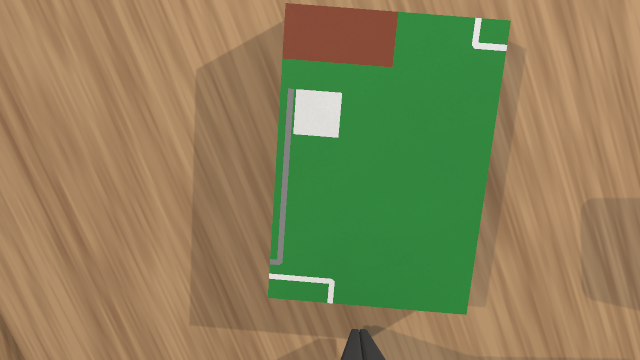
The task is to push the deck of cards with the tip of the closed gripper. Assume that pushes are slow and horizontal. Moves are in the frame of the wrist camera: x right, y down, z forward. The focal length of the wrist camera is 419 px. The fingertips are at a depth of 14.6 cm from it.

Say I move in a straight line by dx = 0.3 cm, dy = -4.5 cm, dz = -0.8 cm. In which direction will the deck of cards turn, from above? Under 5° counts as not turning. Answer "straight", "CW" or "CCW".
straight
